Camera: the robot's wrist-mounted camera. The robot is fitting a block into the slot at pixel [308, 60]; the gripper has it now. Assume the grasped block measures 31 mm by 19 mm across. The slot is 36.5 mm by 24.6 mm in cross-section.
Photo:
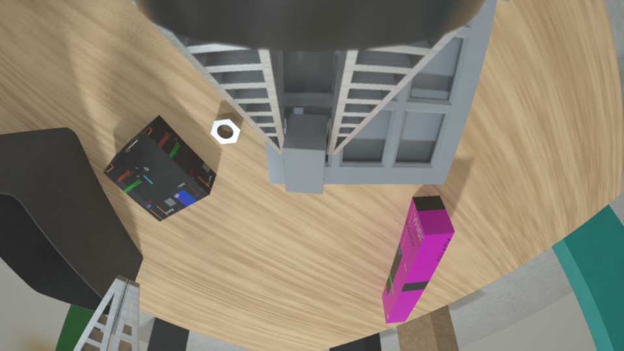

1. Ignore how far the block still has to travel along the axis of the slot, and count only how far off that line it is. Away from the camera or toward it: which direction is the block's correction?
Toward the camera.
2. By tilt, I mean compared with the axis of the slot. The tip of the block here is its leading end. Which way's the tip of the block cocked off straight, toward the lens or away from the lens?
Toward
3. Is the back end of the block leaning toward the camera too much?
No
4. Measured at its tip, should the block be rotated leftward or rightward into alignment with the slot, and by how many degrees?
Leftward, 5°
